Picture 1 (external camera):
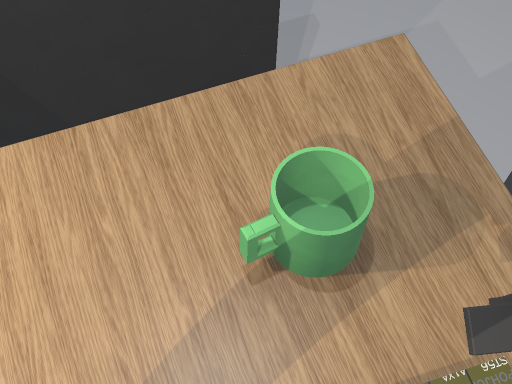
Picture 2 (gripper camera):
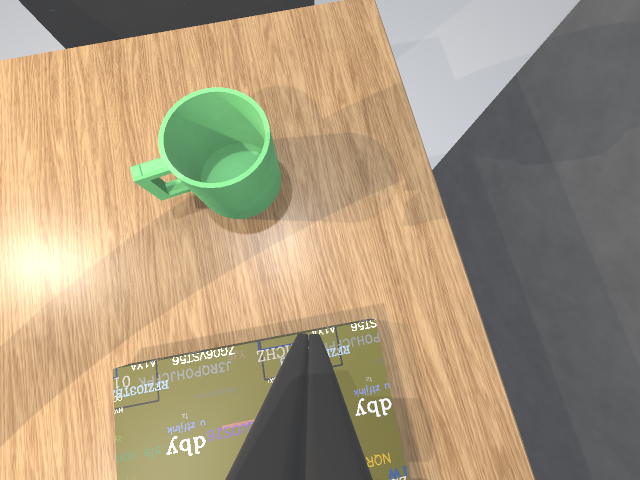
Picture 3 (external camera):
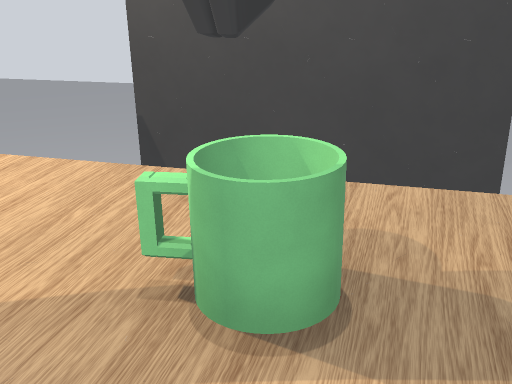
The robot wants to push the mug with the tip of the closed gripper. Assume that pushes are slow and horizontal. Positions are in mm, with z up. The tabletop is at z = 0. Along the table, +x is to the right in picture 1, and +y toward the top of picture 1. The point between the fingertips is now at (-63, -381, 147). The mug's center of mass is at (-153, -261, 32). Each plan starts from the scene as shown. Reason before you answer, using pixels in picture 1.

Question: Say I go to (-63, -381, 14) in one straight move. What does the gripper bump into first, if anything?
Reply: Path of the gripper's tip: (496, 312) to (437, 377)
Height above the table: 147 mm to 14 mm
After 123 mm, a finger hits the book at (441, 382).
Answer: The book

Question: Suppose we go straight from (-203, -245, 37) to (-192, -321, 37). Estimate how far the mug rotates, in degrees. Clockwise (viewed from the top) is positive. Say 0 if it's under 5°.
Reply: Center of mass: (310, 220)
Path: (248, 198) to (261, 287)
Looking along the push, its line passes 47 mm right of the center of mass.
Pushing on the right turns it counterclockwise.
Answer: -35

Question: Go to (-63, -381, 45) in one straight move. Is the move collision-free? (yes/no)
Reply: Path of the gripper's tip: (496, 312) to (449, 364)
Height above the table: 147 mm to 45 mm
Nothing is in the way.
Answer: yes

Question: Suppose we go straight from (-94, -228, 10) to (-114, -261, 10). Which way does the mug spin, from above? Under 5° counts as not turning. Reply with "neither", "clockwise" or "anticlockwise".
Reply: Center of mass: (310, 220)
Path: (375, 198) to (354, 232)
Looking along the push, its line passes 32 mm left of the center of mass.
Pushing on the left turns it clockwise.
Answer: clockwise

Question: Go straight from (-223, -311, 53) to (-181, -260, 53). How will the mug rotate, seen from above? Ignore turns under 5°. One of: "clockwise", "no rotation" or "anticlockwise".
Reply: Center of mass: (310, 220)
Path: (219, 265) to (276, 204)
Looking along the push, its line passes 23 mm left of the center of mass.
Pushing on the left turns it clockwise.
Answer: clockwise
